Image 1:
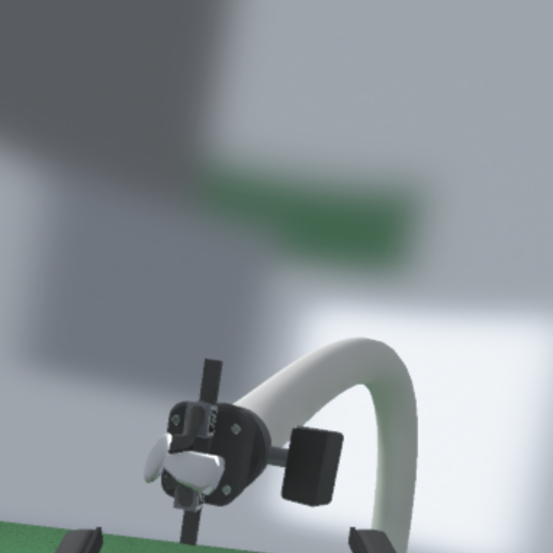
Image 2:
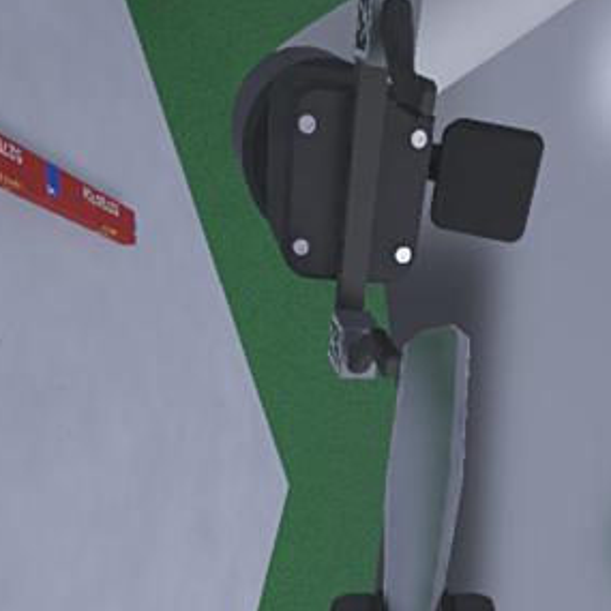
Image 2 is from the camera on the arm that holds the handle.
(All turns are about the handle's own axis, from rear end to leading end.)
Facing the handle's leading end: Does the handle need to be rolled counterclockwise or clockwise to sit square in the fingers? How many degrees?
Counterclockwise, 17°
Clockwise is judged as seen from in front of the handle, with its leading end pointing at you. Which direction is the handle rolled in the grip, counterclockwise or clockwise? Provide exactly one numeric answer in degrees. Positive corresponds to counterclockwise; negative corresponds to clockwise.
-17
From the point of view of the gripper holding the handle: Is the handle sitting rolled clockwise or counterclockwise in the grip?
Counterclockwise
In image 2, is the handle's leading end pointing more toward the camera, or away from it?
Away
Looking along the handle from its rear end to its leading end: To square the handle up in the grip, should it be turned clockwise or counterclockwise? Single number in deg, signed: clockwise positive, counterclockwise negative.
17
